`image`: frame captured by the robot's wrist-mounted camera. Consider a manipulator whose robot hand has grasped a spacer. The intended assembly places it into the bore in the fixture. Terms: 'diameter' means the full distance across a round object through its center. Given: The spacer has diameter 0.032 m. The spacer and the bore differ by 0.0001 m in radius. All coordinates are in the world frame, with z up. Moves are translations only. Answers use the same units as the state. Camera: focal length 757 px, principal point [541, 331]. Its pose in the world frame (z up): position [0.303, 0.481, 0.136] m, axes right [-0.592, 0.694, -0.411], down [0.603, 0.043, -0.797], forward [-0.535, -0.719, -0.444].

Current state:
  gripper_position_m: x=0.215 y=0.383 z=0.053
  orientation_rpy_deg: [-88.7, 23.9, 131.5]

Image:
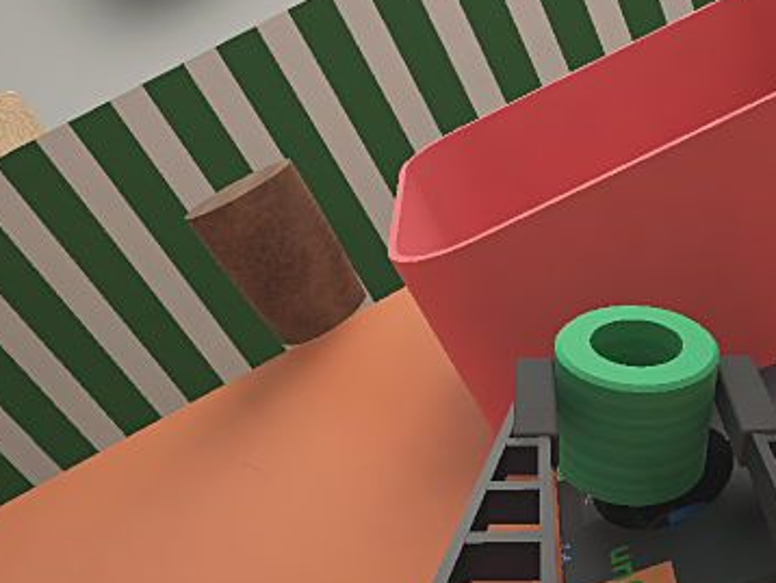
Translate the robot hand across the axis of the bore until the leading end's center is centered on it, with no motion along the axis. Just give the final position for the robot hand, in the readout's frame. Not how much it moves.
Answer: x=0.212 y=0.387 z=0.053
